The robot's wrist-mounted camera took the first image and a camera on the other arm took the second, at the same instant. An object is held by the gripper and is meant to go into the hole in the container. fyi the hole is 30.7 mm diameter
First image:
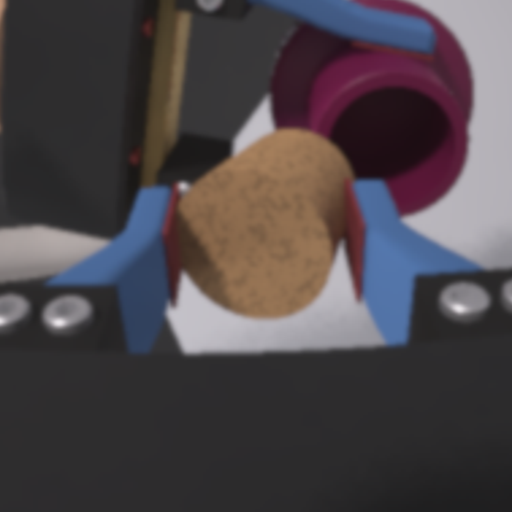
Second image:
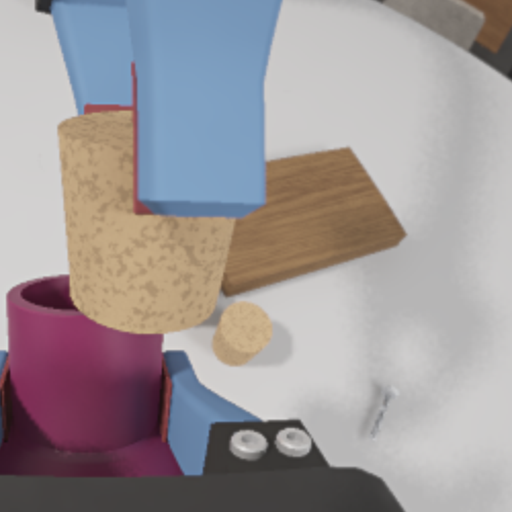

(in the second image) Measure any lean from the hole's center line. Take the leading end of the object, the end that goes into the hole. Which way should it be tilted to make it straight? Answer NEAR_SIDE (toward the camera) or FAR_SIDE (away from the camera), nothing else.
NEAR_SIDE
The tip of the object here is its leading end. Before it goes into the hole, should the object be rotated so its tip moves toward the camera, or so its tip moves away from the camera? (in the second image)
It should be rotated so its tip moves toward the camera.
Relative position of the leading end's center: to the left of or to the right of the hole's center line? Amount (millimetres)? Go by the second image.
Right, 12.3 mm
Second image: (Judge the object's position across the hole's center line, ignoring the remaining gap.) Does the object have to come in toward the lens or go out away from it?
out
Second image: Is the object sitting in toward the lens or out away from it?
in
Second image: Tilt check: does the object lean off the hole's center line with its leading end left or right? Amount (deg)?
Left, 1°
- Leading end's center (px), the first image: (295, 187)
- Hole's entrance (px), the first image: (392, 148)
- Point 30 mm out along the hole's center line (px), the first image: (413, 205)
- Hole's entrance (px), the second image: (85, 291)
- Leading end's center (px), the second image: (143, 291)
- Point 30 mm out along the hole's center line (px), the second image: (84, 162)
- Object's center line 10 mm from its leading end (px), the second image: (147, 243)
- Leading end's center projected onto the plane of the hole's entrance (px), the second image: (142, 320)
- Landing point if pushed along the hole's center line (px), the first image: (295, 177)
